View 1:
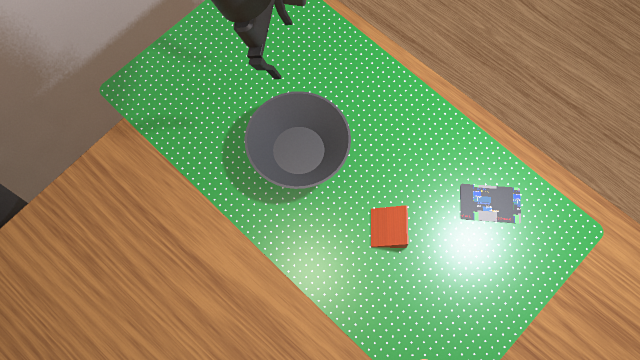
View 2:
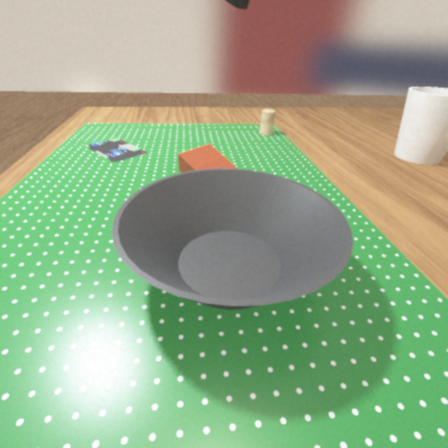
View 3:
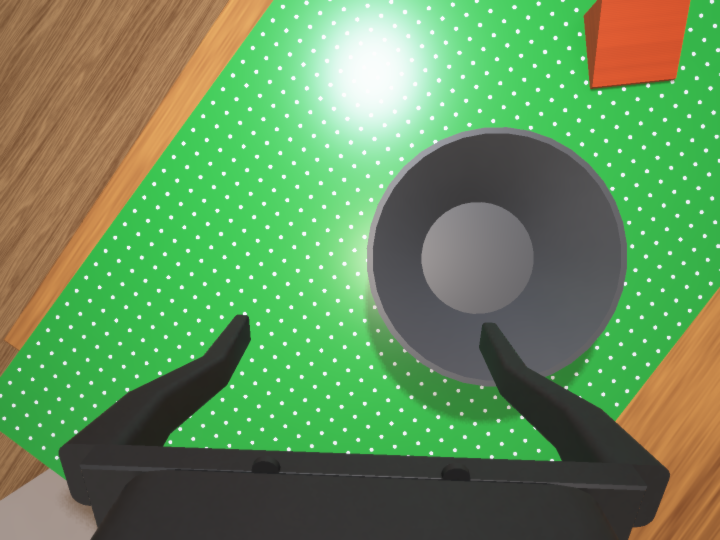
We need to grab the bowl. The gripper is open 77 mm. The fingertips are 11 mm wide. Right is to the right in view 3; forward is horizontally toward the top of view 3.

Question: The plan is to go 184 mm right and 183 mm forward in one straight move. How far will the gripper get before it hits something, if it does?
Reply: All the way
